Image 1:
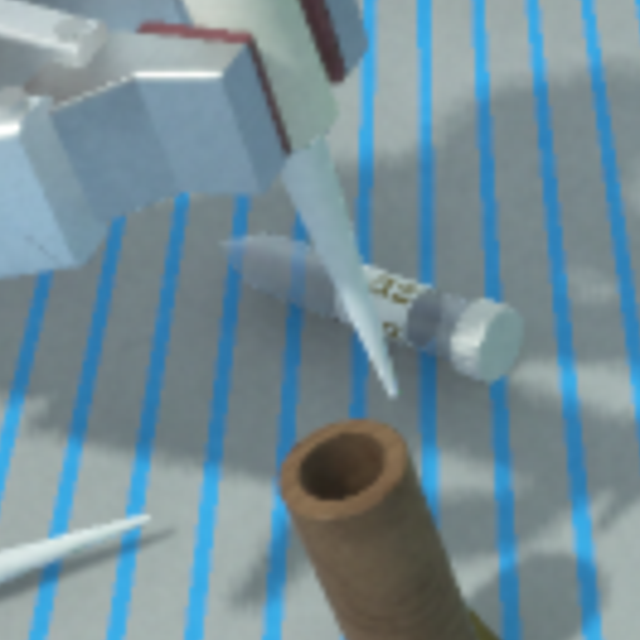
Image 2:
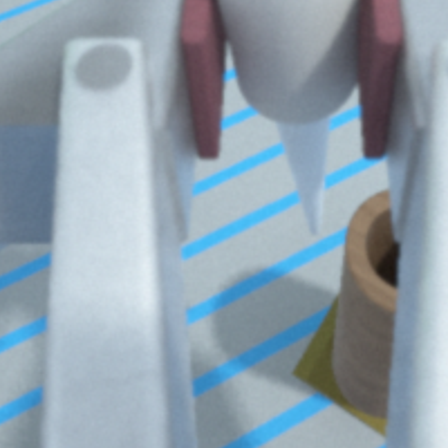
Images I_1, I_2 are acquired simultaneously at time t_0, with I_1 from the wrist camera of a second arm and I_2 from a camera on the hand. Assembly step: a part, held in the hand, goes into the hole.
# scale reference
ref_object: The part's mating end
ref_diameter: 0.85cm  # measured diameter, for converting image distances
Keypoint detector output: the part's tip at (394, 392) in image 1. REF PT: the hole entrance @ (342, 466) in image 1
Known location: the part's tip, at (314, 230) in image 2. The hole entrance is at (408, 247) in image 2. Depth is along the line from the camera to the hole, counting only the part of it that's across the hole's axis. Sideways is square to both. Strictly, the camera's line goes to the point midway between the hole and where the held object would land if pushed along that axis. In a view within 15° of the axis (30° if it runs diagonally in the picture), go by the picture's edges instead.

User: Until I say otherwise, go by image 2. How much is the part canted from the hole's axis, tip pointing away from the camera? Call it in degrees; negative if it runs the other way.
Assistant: 5
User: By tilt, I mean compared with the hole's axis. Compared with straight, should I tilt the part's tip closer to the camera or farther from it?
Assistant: Closer to the camera.
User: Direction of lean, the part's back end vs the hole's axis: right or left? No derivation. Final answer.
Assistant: Left
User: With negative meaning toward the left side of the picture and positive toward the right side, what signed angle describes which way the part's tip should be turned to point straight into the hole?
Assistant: -3°
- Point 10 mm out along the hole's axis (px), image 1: (324, 421)
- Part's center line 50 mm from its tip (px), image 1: (292, 131)
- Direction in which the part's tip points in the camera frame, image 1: [0.21, 0.77, 0.61]
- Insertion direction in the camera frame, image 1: [0.16, 0.72, 0.67]
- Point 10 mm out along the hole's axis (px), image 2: (414, 219)
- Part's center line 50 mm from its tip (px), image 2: (298, 72)
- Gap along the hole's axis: 1.3 mm
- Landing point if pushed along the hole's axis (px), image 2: (314, 233)
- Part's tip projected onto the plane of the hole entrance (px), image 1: (396, 398)
